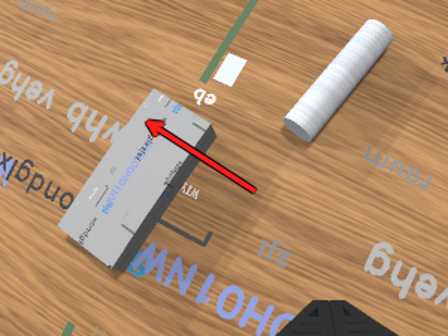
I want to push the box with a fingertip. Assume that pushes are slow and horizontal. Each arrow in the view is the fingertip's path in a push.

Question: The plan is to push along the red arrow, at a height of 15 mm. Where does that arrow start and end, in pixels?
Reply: From [253, 190] to [148, 122]

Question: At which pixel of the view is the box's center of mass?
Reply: [137, 179]

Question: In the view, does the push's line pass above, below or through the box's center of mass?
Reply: Above it

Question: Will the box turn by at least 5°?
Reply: Yes
